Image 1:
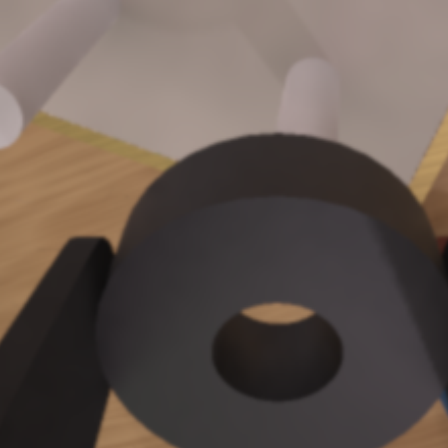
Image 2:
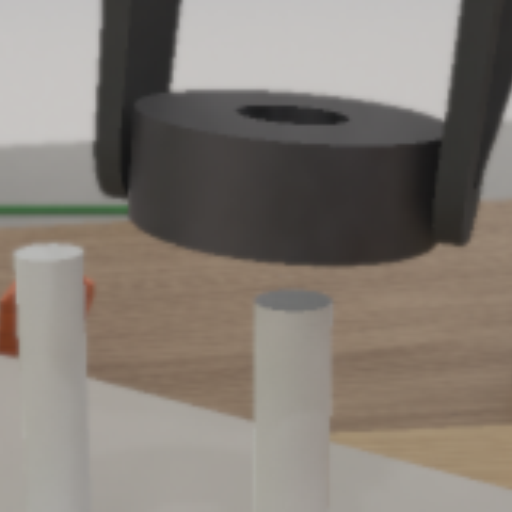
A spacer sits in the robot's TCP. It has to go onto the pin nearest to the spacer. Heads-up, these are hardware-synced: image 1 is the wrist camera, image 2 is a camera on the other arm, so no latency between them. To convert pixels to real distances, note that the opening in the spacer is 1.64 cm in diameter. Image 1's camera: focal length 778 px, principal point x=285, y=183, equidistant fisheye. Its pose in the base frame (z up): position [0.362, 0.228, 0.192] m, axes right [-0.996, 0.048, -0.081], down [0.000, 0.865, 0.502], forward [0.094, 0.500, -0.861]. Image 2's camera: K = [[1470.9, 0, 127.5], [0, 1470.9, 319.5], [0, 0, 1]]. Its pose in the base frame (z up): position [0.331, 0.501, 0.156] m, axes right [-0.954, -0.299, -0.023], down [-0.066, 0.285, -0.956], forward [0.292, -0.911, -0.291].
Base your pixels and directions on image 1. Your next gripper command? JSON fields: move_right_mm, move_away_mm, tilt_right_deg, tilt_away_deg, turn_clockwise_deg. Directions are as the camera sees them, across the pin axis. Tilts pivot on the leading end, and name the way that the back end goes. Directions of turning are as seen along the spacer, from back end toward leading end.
{"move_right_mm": 1.3, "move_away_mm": -1.3, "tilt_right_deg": -5, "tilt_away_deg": 2, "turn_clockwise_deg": 0}
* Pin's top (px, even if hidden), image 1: x=294, y=226
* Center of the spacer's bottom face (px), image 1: x=278, y=278
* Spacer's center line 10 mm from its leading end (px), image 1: x=277, y=323
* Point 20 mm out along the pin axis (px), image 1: x=283, y=310
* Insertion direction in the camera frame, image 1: [0.08, -0.50, 0.86]
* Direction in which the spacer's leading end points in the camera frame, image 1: [0.00, -0.48, 0.87]
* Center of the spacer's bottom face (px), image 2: x=281, y=225
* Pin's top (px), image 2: x=292, y=300
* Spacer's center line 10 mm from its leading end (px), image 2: x=288, y=158
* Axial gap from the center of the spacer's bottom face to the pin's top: 11.6 mm
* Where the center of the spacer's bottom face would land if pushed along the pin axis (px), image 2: x=281, y=301
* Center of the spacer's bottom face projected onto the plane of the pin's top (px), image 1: x=285, y=232
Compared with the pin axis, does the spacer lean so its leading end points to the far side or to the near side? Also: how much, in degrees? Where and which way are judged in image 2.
0°
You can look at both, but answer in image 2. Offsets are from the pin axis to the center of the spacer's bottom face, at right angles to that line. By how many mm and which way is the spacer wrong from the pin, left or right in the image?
1.7 mm left
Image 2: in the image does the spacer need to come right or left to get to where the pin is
right
